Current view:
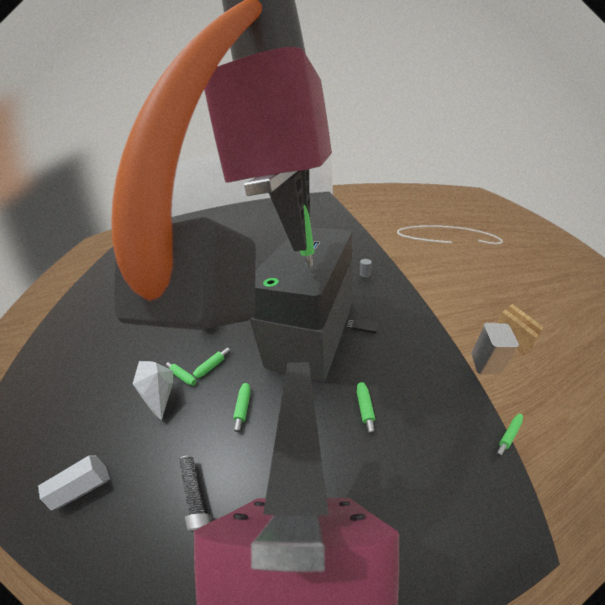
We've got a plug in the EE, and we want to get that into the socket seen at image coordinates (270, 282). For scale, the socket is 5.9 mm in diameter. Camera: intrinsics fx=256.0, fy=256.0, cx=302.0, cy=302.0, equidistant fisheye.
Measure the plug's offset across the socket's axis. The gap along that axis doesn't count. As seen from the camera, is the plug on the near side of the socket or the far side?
far
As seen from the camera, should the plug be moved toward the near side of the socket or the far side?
near
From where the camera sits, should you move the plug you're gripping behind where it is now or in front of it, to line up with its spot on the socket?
In front
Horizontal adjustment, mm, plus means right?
-29.8 mm
